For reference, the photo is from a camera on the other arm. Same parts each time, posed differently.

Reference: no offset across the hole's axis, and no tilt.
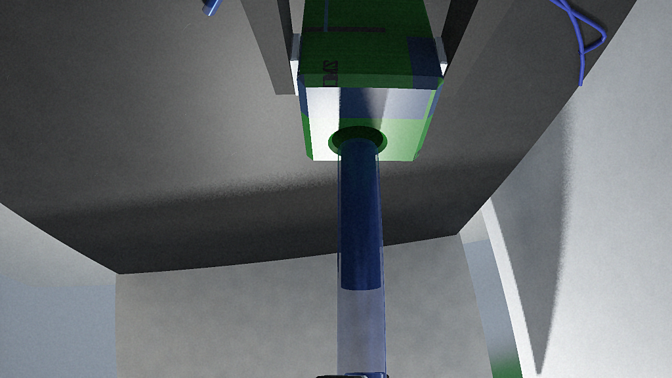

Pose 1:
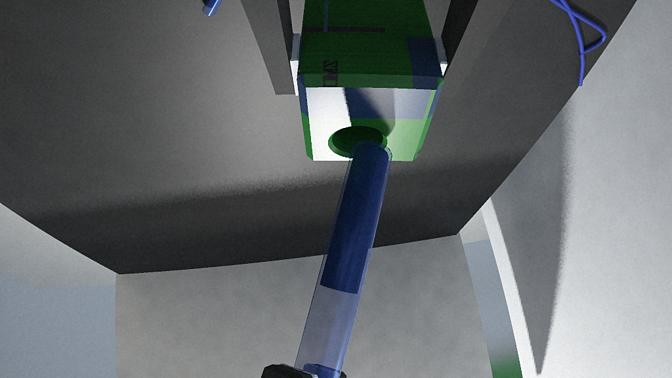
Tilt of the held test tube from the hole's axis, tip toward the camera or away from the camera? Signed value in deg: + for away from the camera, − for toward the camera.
-5
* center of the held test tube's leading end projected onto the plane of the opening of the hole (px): [372, 140]
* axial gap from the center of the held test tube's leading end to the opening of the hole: 3.2 mm

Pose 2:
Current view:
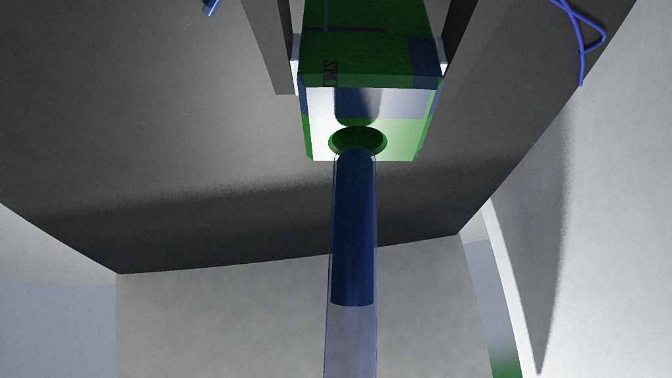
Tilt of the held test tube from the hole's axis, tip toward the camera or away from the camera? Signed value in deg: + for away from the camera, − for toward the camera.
4
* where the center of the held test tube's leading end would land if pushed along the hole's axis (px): [354, 138]
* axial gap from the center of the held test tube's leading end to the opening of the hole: 6.7 mm

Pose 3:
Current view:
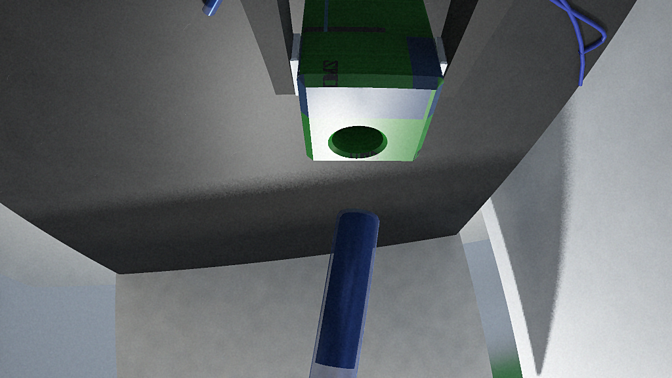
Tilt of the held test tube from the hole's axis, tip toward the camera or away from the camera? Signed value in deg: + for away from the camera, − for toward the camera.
-3
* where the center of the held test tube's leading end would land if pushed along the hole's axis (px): [357, 147]
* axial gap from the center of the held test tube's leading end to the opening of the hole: 22.7 mm

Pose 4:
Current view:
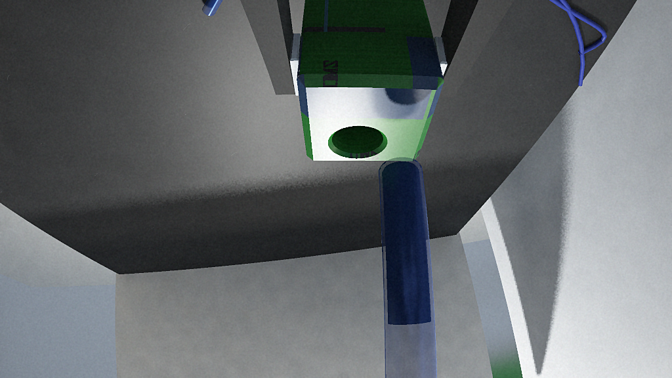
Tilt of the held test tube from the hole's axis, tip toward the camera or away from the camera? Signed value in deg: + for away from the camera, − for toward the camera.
0
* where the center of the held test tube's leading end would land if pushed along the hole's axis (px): [396, 131]
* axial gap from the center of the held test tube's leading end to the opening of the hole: 12.0 mm

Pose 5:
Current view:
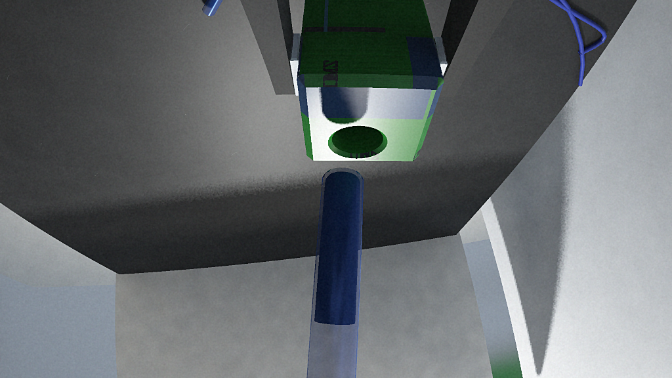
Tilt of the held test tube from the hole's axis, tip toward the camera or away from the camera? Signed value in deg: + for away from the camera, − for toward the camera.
1
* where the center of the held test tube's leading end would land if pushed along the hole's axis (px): [342, 145]
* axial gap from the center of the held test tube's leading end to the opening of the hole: 11.0 mm

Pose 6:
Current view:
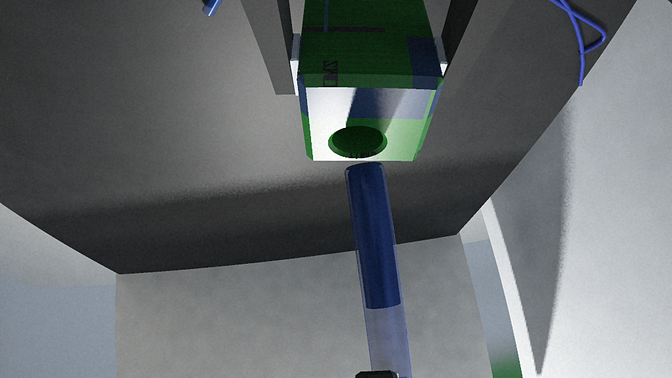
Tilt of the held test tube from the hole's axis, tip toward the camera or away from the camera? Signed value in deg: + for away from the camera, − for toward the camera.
-18
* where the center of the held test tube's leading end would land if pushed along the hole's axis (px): [363, 147]
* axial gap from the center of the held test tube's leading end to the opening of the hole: 6.8 mm

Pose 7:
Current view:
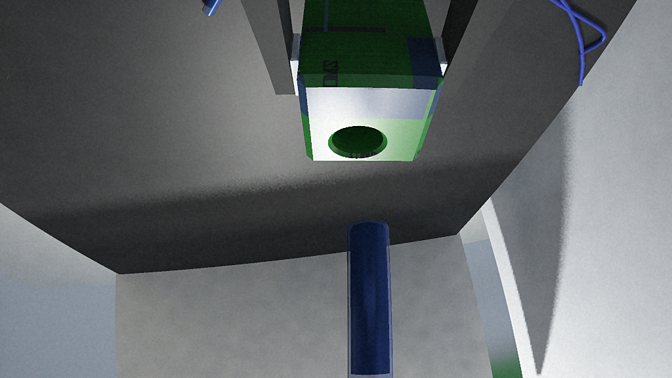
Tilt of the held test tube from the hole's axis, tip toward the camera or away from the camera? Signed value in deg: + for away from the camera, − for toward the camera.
-2
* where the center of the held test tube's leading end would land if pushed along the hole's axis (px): [365, 153]
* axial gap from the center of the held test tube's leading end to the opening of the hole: 24.4 mm
